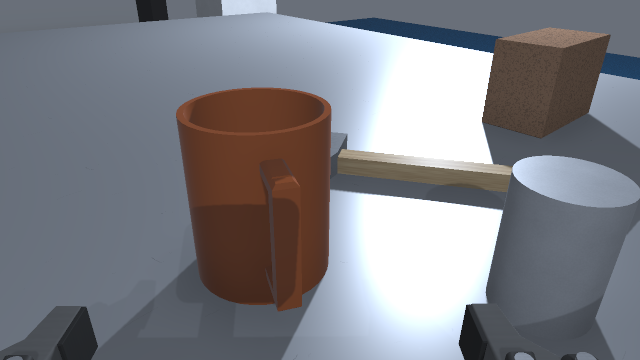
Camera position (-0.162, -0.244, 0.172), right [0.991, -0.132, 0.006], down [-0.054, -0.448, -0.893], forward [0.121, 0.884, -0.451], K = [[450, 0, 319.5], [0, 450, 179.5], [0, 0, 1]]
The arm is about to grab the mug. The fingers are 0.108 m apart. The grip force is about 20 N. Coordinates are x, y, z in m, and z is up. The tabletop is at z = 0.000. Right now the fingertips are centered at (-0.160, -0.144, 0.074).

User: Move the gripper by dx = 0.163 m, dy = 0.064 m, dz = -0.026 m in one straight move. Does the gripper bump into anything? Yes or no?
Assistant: No

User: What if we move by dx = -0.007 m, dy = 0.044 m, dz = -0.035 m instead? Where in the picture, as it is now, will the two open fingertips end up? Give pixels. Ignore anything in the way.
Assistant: (126, 313) and (388, 312)

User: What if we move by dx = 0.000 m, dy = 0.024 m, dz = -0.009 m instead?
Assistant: (120, 296) and (430, 294)

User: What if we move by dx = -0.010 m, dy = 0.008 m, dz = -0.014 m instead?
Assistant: (78, 345) and (416, 342)

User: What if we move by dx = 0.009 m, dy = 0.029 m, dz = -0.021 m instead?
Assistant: (155, 308) and (444, 306)

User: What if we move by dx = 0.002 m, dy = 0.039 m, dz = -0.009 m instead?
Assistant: (135, 269) and (420, 267)

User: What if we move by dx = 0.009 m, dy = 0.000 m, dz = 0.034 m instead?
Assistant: (99, 225) and (513, 224)

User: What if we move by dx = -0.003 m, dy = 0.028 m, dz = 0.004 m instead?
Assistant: (106, 259) and (421, 257)

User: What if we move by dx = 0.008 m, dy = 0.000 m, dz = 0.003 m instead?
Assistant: (120, 315) and (490, 312)
